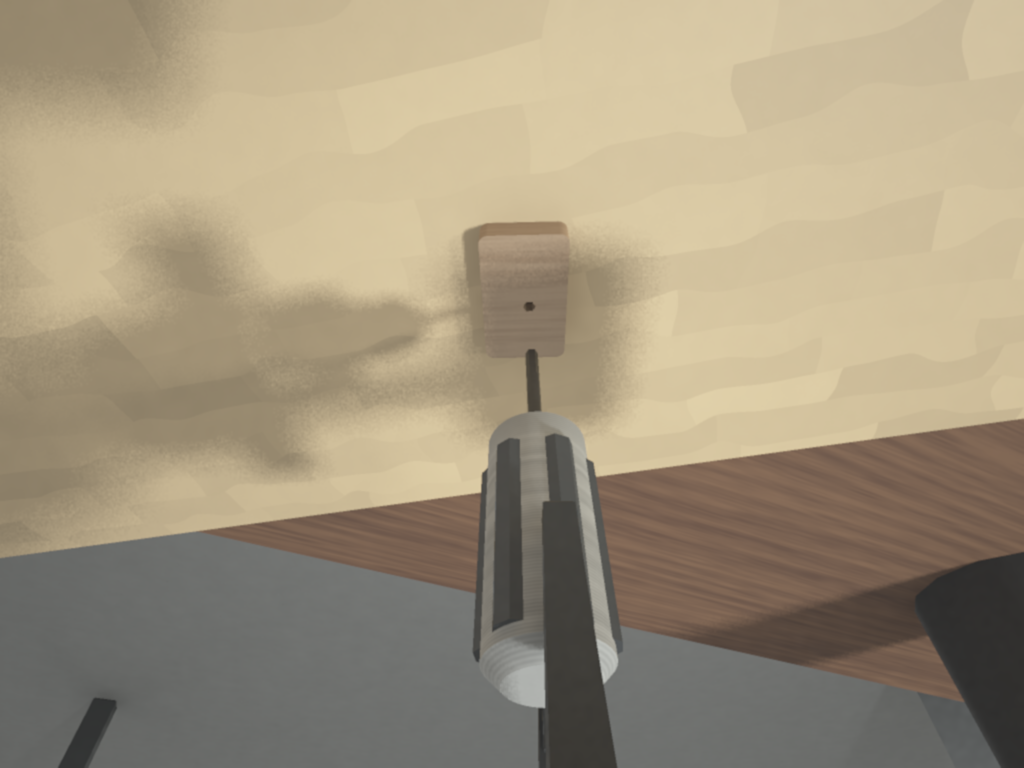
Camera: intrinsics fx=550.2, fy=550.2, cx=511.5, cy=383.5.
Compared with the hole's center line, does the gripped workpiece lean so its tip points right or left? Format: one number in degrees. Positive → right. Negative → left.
-0.3
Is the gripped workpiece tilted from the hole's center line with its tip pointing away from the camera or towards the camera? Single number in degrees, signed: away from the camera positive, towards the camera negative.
3.2
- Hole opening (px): (529,307)
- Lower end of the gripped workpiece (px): (531,353)
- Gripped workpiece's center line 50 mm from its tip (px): (539,507)
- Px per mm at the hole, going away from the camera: 2.9
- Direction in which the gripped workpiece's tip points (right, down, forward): [0.00, -0.62, 0.78]
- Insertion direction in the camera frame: [0.00, -0.67, 0.74]
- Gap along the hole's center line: 2.24 cm
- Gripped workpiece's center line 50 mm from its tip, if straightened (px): (538,516)
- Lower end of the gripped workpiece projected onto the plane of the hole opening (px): (529,304)
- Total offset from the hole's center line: 0.08 cm
